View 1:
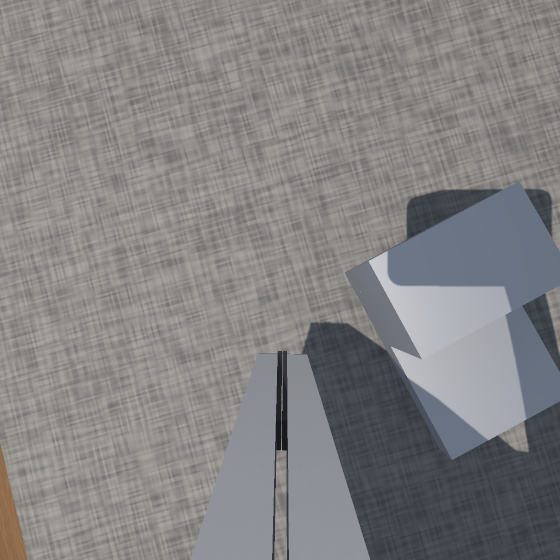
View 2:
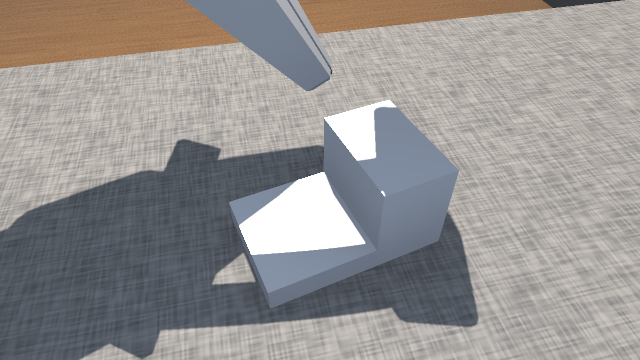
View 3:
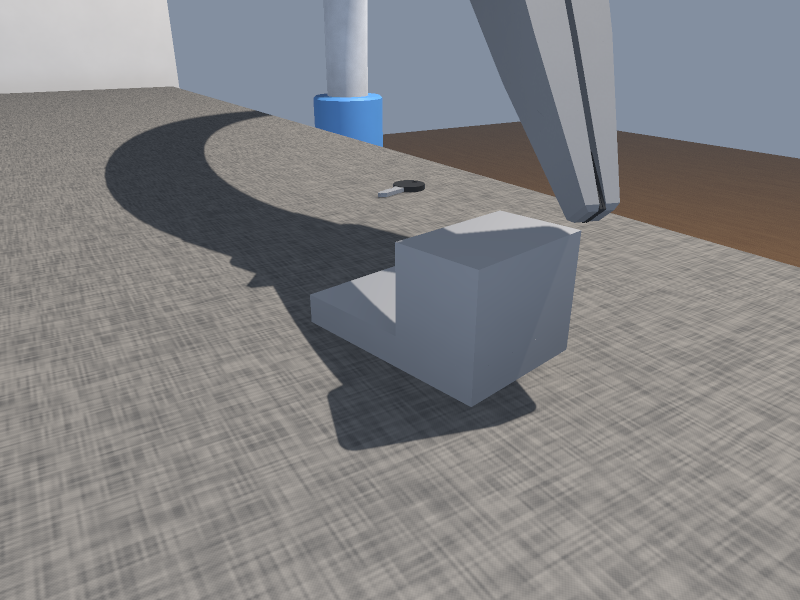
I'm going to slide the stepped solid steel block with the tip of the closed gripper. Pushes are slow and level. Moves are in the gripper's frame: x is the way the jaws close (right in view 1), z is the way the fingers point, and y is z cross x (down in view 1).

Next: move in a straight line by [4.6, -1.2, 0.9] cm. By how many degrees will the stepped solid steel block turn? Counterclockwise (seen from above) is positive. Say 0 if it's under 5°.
0

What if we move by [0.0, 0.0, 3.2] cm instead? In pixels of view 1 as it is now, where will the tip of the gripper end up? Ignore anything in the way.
[282, 298]

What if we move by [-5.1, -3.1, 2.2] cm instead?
[104, 233]
